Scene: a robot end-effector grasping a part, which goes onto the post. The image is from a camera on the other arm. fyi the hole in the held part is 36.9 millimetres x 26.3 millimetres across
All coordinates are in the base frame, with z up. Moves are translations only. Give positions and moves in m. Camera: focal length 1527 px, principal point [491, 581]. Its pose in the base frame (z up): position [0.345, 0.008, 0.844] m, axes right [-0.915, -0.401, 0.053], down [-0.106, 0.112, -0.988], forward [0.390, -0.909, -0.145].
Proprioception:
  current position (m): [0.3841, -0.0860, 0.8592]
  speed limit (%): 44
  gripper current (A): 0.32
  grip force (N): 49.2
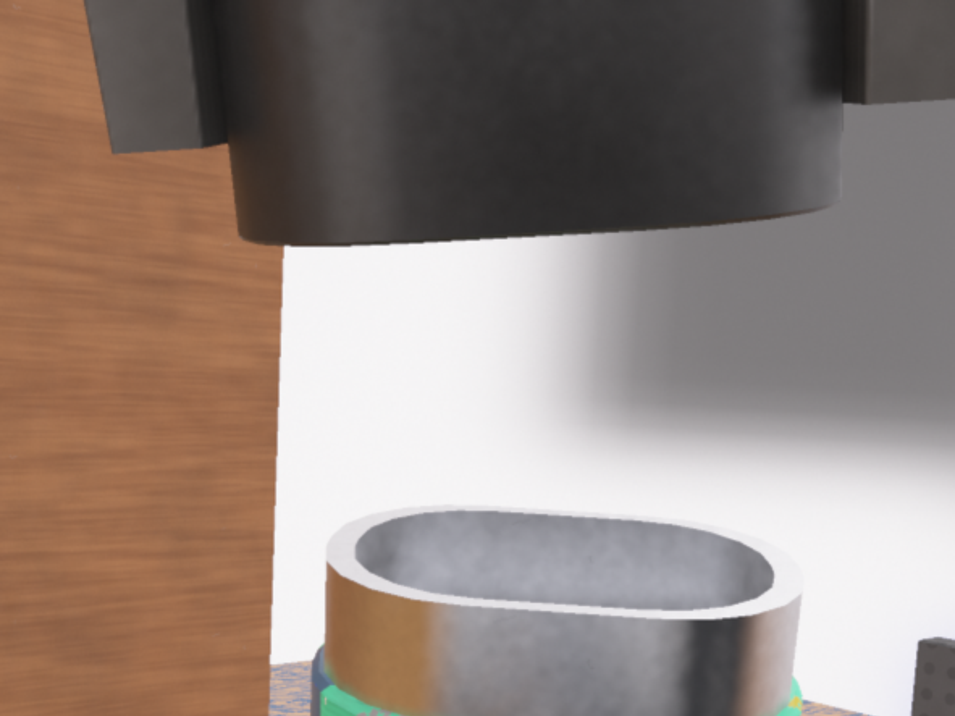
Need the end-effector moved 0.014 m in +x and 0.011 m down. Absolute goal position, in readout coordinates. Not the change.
[0.3981, -0.0860, 0.8482]
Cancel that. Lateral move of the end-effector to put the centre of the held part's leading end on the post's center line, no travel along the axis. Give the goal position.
[0.3831, -0.0926, 0.8602]
